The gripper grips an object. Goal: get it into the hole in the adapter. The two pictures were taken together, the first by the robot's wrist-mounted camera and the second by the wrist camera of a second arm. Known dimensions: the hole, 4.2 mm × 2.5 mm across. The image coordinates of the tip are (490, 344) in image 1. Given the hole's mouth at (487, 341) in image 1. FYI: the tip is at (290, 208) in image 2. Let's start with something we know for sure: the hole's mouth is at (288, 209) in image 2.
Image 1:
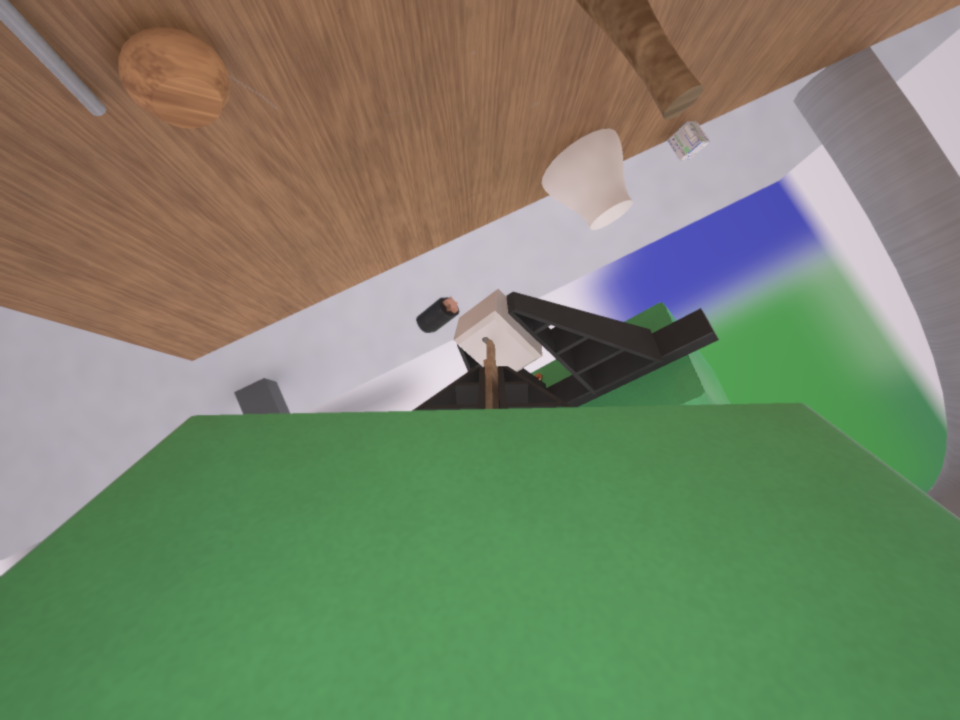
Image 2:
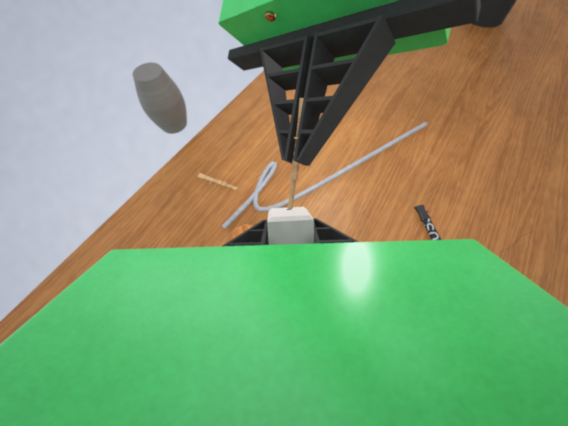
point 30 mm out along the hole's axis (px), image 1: (478, 402)
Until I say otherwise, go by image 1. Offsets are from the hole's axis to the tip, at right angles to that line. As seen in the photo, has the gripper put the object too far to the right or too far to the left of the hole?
It has put it too far to the right.
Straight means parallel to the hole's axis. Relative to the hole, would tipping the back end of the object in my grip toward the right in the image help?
No
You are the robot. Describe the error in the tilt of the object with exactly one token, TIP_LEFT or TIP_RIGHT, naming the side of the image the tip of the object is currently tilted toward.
TIP_LEFT
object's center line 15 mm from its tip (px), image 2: (294, 177)
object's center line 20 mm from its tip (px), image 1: (491, 375)
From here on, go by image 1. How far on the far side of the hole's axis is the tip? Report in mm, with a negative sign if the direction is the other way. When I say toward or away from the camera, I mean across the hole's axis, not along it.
+0.4
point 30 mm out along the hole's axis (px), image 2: (286, 147)
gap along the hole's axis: 0.7 mm
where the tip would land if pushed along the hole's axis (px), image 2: (290, 209)
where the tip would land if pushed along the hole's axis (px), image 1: (491, 342)
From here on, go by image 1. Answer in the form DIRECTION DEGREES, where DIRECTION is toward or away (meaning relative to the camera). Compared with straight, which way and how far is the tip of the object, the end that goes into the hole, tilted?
away 9
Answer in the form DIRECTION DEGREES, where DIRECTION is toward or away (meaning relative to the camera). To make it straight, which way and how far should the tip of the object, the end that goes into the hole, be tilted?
toward 9
